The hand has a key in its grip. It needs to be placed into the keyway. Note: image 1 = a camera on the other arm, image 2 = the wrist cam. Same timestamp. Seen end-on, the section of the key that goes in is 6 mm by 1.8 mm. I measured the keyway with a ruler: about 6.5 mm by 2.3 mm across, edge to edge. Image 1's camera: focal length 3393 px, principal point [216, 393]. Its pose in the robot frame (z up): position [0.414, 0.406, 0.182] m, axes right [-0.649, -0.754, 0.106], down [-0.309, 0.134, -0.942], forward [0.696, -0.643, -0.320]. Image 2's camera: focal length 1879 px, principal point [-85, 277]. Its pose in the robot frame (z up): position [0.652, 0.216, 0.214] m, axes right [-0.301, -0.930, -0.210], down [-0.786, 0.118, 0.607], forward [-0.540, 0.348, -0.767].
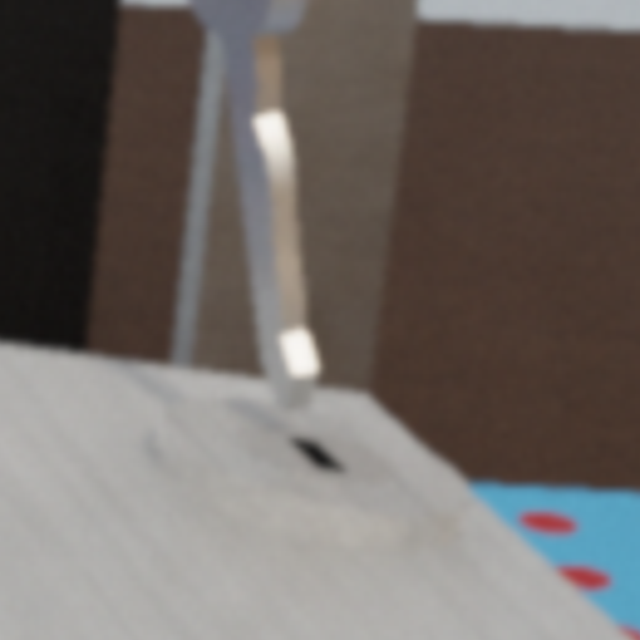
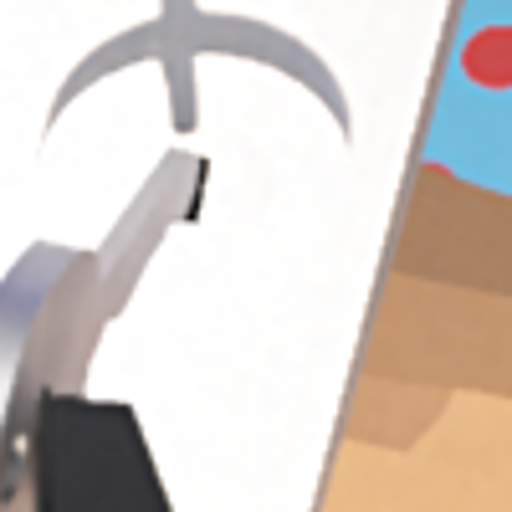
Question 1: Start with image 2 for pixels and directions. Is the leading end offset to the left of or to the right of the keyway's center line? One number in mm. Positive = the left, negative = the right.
0
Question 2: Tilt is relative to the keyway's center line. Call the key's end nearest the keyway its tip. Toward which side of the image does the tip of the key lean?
Right
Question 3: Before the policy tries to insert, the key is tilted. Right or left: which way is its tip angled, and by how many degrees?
Right, 16 degrees
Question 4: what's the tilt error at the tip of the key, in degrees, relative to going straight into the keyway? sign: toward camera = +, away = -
-14°
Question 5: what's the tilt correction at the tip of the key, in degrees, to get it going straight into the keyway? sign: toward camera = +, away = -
+14°
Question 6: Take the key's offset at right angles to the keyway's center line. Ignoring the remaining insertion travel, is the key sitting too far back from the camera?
No.
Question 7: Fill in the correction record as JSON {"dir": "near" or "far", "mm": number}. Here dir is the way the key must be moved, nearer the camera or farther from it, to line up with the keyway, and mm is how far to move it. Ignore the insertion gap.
{"dir": "far", "mm": 4}
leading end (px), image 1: [294, 406]
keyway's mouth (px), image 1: [316, 455]
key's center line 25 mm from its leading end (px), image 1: [253, 64]
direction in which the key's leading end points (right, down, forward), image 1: [0.12, 0.97, 0.22]
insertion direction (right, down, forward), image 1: [-0.24, 0.93, 0.27]
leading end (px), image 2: [185, 168]
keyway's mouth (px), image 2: [191, 190]
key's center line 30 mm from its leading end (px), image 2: [56, 362]
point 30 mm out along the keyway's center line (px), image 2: [214, 481]
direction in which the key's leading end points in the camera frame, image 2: [0.37, -0.42, 0.83]
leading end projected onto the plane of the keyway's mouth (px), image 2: [184, 150]
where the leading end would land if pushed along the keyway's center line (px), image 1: [287, 436]
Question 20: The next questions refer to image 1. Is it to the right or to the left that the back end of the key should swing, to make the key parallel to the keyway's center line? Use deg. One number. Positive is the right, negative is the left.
21
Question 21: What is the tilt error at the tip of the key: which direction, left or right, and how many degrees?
Right, 21°
